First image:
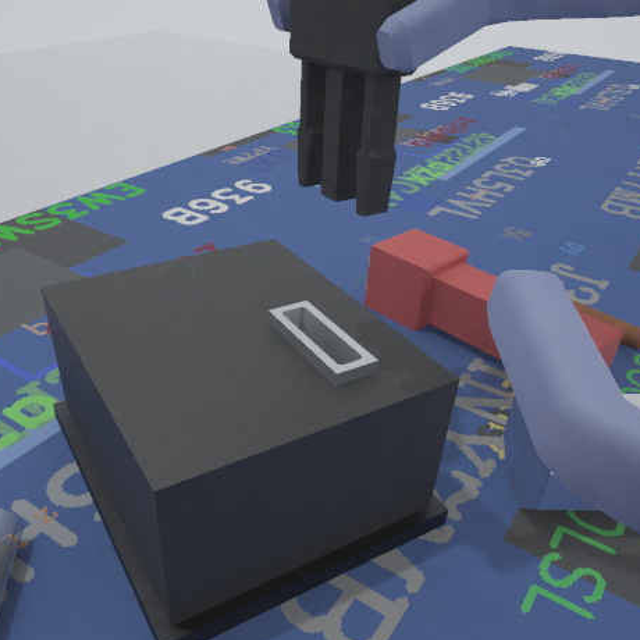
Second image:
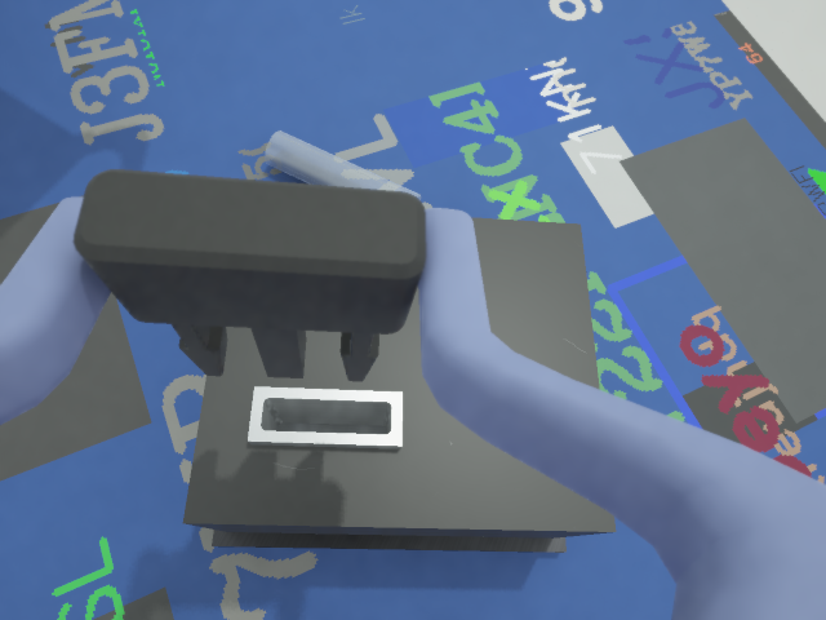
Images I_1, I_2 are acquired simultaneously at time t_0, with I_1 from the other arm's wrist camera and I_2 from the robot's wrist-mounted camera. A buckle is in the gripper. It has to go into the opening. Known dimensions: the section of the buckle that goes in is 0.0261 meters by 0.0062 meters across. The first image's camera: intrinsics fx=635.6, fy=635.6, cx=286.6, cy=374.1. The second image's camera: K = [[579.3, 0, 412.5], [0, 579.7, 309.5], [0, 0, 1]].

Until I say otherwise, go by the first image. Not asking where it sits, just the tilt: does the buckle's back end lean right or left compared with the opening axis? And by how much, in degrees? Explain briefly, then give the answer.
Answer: Leading end at (340, 197)
30 mm back along its center line: (350, 31)
If it were straight, that would be at (354, 32)
The difference has a component of 3.4 px left
At about 5.63 px/mm, that's 3.4 / 5.63 = 0.6 mm
Its back end leans asin(0.6 / 30) = 1° that way, so its leading end points right
Answer: Left, 1 deg
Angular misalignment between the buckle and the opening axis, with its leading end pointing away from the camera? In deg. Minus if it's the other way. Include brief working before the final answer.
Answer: If it were straight, the buckle would be seen about 70° from end-on
It's seen about 72° from end-on
Its back end leans 72 - 70 = 2° away from the camera, so its leading end points towards the camera
Answer: -2
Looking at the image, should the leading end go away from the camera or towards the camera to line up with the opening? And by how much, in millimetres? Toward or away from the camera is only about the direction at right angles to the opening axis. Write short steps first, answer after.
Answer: The first image: leading end at (340, 197), opening at (320, 334)
The second image: leading end at (287, 359), opening at (327, 416)
Let g be the gap along the axis, d the offset away from the first image's camera, and s the offset to the right in the first image
s ≈ 2.1 mm
In the first image it looks 28.2 mm out along the axis: 0.85 g + 0.53 d = 28.2
In the second image it looks 9.7 mm out along the axis: 0.23 g - 0.76 d - 0.61 s = 9.7
Solving: g = 35.5 mm, d = -3.7 mm
Answer: Away, 3.7 mm
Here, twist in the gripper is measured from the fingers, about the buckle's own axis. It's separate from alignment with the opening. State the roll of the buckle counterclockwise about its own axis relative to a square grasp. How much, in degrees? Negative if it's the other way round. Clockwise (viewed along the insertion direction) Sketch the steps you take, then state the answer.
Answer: Across its leading end, its midline runs from (327, 199) to (352, 194)
Square in the fingers, that would run from (327, 199) to (352, 194)
So it's rolled about 0°
Answer: 0
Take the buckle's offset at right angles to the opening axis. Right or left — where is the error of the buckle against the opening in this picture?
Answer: Right
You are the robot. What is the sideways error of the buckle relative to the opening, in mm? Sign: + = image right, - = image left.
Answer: +2.1 mm
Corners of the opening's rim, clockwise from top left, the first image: (280, 312), (303, 306), (364, 358), (339, 366)
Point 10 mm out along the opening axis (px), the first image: (323, 297)
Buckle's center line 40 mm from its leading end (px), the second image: (258, 222)
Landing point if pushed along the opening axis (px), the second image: (306, 412)
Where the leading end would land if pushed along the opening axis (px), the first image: (328, 343)
